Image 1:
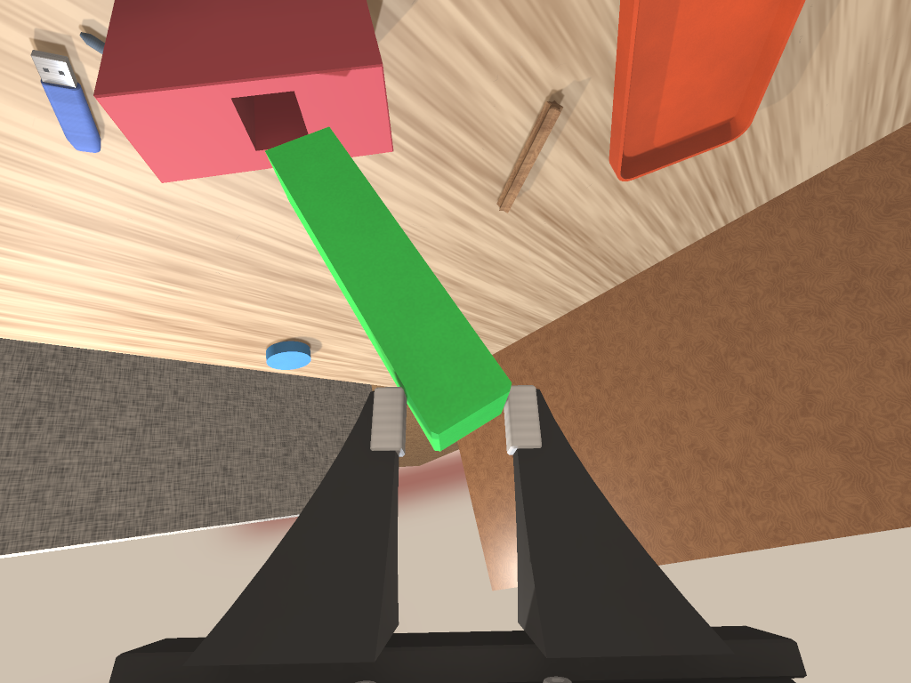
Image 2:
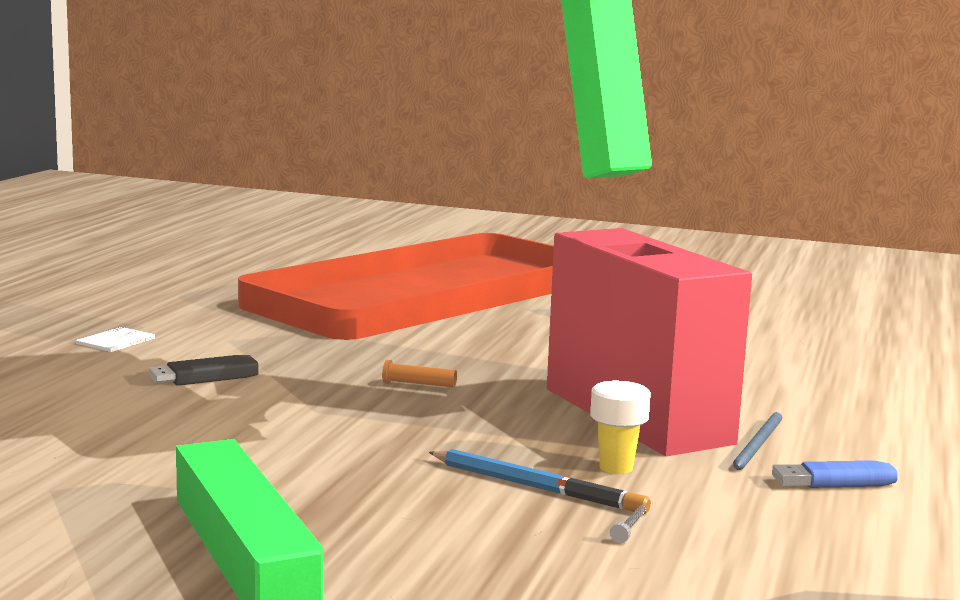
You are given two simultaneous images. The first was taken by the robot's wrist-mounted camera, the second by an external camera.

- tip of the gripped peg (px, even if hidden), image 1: (307, 164)
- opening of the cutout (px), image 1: (274, 122)
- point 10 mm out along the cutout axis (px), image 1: (275, 140)
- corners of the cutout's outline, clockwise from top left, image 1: (230, 98), (294, 90), (311, 143), (255, 151)
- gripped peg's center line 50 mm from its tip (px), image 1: (372, 266)
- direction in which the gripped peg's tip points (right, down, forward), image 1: [-0.52, -0.77, 0.36]
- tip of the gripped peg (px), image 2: (617, 173)
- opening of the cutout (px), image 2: (639, 249)
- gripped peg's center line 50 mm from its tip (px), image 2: (603, 61)
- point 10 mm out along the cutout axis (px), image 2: (640, 227)
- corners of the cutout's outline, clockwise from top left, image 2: (604, 246), (645, 242), (674, 253), (632, 256)
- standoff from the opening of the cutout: 32.1 mm
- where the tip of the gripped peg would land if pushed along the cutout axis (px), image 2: (613, 245)
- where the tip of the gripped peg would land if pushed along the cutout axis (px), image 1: (300, 104)
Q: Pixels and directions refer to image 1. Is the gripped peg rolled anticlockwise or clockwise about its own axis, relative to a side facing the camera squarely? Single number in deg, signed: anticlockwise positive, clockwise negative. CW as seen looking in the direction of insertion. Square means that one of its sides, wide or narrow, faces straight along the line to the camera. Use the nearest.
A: -10
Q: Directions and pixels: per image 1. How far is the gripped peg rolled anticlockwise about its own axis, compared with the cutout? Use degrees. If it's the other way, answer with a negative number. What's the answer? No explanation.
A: 1
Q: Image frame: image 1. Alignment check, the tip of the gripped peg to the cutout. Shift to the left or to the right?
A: left
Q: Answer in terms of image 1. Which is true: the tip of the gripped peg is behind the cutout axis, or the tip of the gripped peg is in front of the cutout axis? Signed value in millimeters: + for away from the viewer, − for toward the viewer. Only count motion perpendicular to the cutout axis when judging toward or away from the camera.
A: -8.4
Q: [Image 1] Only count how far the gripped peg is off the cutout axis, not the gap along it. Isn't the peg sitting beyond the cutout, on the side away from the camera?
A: No
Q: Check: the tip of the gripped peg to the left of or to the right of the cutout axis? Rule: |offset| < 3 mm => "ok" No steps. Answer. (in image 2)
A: left
